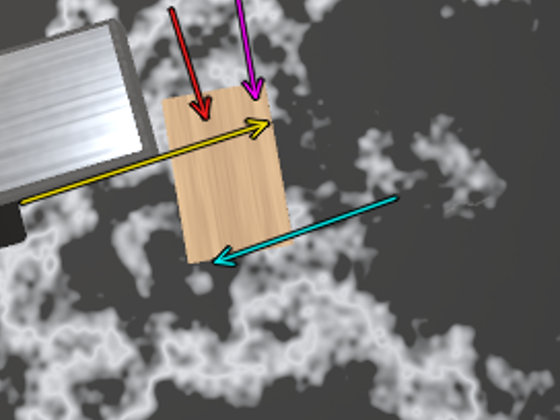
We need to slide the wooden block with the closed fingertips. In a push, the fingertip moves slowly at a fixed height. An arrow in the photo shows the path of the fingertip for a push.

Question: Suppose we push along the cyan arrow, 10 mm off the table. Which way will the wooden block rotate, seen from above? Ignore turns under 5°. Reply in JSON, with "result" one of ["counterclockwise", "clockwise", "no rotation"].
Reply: {"result": "clockwise"}
